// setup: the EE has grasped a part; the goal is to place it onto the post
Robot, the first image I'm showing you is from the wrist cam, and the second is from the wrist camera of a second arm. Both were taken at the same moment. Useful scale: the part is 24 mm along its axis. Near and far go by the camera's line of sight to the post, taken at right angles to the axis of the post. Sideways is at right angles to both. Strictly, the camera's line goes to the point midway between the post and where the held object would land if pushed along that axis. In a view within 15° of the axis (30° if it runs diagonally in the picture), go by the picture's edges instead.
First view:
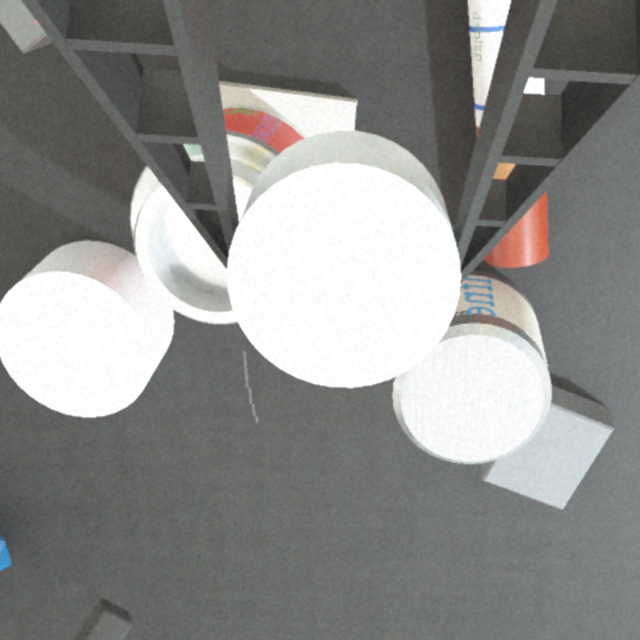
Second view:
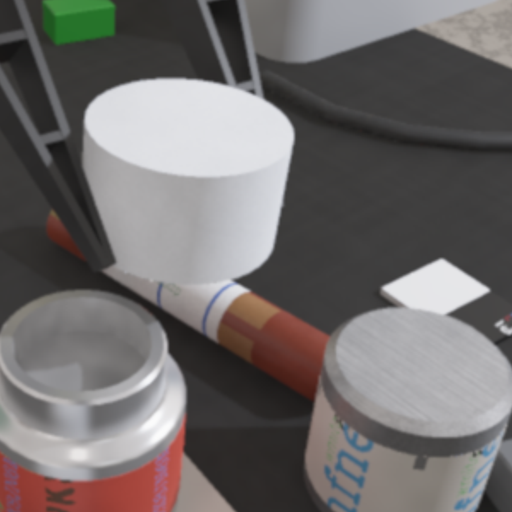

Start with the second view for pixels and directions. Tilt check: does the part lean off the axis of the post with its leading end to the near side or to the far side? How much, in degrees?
near side, 2°
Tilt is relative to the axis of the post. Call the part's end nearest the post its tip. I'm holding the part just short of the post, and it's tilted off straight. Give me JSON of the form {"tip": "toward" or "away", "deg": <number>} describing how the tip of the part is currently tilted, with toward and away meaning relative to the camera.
{"tip": "toward", "deg": 2}
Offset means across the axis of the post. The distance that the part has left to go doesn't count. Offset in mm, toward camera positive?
-23.7 mm
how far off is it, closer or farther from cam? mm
farther, 23.7 mm
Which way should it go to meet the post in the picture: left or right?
Left
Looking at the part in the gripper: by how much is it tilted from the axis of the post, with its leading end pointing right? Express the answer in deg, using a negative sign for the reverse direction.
-3
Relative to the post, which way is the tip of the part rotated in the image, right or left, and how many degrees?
Left, 3 degrees
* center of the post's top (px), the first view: (211, 251)
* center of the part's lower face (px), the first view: (346, 238)
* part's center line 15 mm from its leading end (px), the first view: (344, 265)
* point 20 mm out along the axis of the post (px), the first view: (189, 286)
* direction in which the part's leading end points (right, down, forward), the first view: [0.00, -0.55, 0.83]
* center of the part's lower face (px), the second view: (176, 228)
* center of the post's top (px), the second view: (81, 341)
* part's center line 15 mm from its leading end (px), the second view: (184, 163)
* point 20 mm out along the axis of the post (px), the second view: (80, 259)
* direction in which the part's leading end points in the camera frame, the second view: [-0.05, 0.81, 0.58]
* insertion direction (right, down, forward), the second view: [0.01, 0.79, 0.62]
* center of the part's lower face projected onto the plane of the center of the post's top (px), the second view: (174, 268)
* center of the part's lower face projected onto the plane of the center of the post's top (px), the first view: (350, 221)
